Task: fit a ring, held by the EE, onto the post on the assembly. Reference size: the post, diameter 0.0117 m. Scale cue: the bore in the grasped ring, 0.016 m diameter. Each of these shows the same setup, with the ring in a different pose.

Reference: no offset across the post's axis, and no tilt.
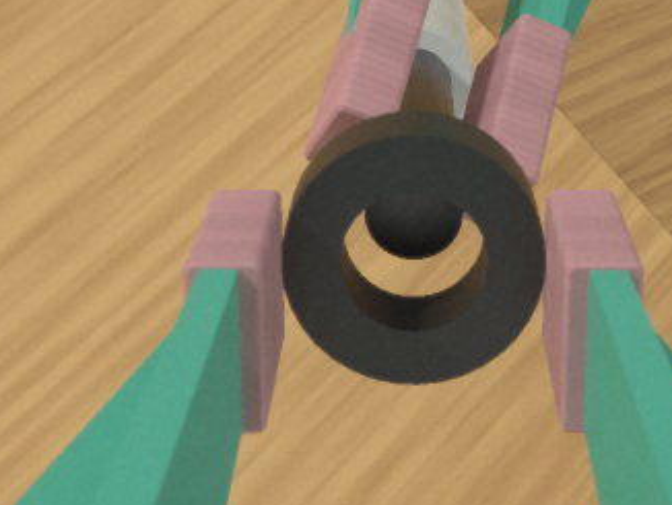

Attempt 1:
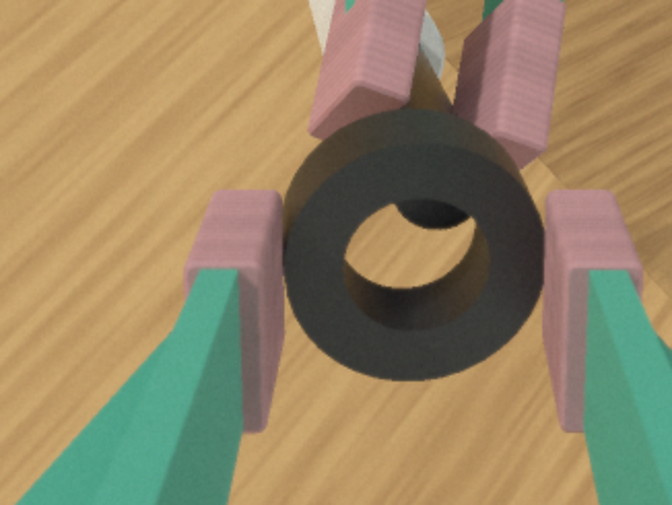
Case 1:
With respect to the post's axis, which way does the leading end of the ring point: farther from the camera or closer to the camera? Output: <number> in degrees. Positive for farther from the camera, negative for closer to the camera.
-5
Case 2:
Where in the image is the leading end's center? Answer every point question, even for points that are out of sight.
(406, 225)
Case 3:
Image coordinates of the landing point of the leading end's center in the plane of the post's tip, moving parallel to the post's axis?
(397, 198)
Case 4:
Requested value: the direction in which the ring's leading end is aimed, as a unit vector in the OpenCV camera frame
[-0.13, -0.38, 0.92]

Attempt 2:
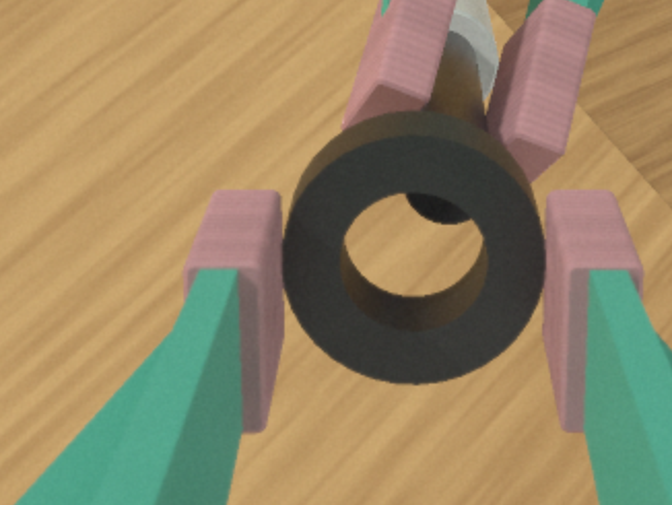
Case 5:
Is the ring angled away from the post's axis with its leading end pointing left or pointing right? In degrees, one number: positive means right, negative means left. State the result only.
0
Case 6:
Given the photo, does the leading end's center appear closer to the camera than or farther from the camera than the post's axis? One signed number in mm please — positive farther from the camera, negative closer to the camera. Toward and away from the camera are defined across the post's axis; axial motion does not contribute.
+0.4
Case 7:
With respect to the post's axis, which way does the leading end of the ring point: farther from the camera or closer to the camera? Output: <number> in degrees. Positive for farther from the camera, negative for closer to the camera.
0
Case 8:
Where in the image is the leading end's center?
(413, 231)
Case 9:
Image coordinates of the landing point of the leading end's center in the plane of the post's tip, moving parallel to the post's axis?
(413, 184)
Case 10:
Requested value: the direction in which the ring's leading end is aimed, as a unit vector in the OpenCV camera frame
[-0.01, -0.28, 0.96]

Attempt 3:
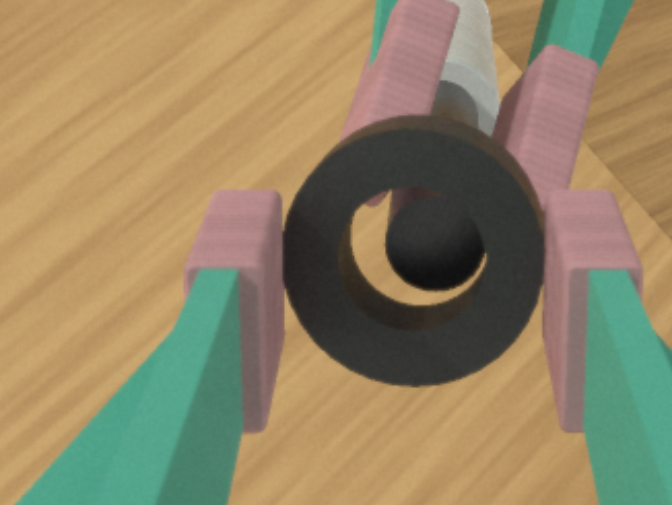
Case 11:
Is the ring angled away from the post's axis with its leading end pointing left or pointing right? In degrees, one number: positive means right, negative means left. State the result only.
+4
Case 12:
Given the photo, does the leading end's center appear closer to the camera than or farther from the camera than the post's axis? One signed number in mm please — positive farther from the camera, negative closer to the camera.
-1.2
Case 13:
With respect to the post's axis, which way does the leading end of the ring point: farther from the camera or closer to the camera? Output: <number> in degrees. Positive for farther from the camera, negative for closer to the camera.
+5
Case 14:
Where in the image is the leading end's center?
(420, 237)
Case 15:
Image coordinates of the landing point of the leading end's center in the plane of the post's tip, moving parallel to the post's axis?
(420, 233)
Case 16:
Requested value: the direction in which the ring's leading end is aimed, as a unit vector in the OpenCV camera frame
[0.08, -0.18, 0.98]

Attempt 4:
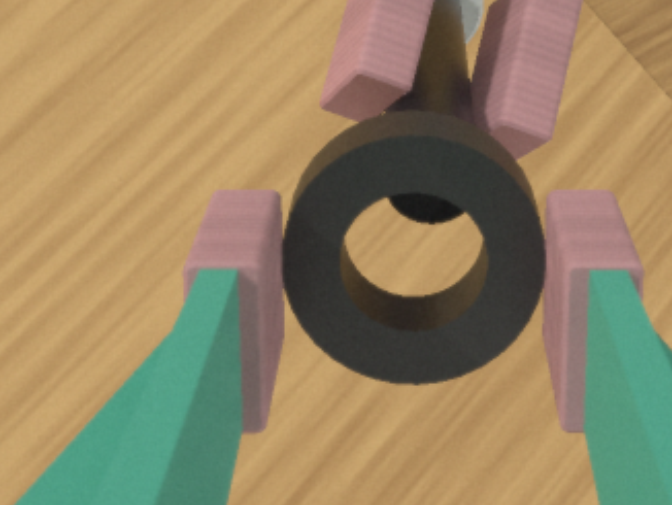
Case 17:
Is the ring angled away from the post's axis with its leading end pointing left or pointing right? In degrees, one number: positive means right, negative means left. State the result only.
0
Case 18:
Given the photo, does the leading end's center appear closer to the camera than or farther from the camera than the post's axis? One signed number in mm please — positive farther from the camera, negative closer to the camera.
+1.1
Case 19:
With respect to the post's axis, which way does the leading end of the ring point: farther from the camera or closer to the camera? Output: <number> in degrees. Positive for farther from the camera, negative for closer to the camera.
+8
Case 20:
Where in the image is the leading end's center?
(413, 231)
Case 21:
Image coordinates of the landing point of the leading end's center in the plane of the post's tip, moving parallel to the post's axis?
(412, 189)
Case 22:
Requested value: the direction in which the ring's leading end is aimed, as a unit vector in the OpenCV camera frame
[-0.01, -0.28, 0.96]

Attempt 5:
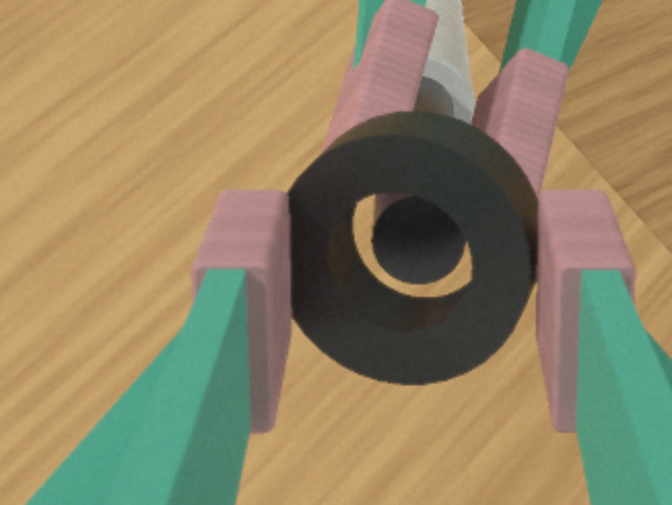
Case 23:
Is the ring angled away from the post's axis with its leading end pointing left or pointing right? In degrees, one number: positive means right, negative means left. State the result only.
+13
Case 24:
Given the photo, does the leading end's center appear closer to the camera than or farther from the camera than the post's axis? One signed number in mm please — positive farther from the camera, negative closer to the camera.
-6.2
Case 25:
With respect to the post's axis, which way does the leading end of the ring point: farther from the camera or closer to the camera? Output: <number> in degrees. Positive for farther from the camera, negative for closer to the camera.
0
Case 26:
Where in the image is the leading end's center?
(420, 231)
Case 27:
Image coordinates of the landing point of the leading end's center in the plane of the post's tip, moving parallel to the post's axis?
(420, 193)
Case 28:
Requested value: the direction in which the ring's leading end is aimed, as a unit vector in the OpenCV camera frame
[0.21, -0.27, 0.94]

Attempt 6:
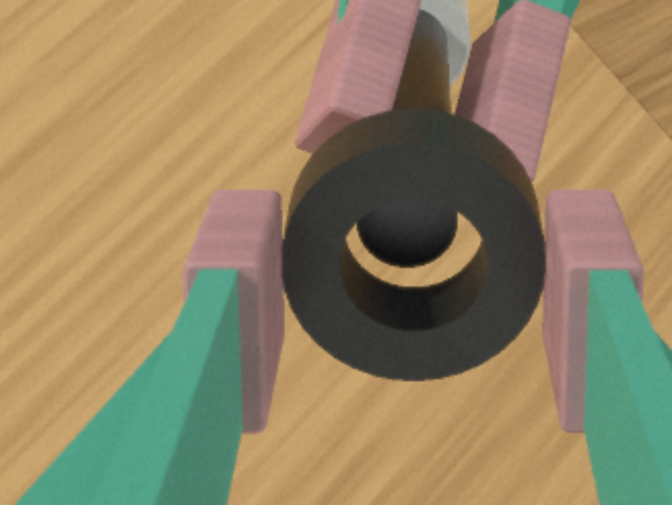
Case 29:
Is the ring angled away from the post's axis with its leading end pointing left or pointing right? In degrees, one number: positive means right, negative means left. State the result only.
0
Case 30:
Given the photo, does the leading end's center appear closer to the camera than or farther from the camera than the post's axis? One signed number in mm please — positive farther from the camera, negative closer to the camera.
-0.6
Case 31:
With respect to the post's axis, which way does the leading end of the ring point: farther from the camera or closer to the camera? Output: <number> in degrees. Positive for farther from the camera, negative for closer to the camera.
0
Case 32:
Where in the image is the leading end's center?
(413, 224)
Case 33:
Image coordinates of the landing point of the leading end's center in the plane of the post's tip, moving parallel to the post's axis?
(413, 217)
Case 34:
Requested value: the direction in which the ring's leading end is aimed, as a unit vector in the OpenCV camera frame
[-0.01, -0.39, 0.92]
